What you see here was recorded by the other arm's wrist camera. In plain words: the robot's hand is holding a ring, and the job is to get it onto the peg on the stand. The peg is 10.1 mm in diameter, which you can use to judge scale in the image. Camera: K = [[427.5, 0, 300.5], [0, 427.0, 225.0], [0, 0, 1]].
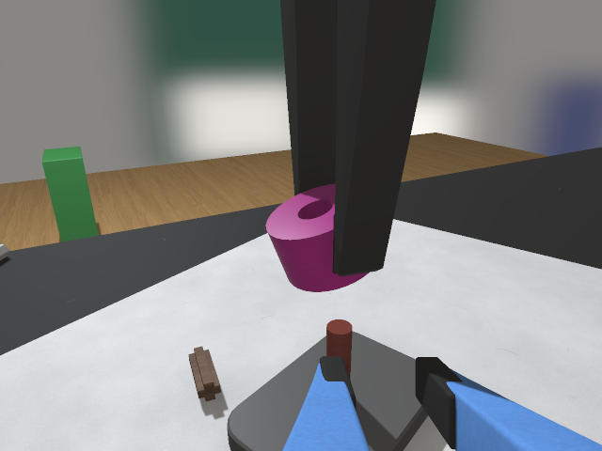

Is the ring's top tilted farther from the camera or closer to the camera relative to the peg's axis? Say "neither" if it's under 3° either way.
closer
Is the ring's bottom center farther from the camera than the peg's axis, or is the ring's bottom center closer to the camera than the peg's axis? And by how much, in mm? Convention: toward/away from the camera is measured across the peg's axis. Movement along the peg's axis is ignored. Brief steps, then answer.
Bottom at (333, 259), peg at (339, 326)
Gap along the axis ≈ 30.6 mm
Pushed straight on, it lands at (332, 330)
Its miss has a component of 4.4 px closer to the camera
Scale that way ≈ 1.54 px/mm
Offset = 4.4 / 1.54 = 2.9 mm
Answer: 2.9 mm closer
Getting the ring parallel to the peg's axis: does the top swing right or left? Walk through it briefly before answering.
Bottom at (333, 259)
20 mm back along its center line: (316, 212)
If it were straight, that would be at (334, 207)
The difference has a component of 18.1 px left
At about 2.95 px/mm, that's 18.1 / 2.95 = 6.1 mm
Its top leans asin(6.1 / 20) = 18° that way, so its bottom points right
Answer: right
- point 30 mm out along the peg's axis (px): (341, 257)
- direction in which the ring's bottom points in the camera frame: [0.33, 0.83, 0.45]
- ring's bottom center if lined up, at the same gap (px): (341, 256)
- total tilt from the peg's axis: 19°
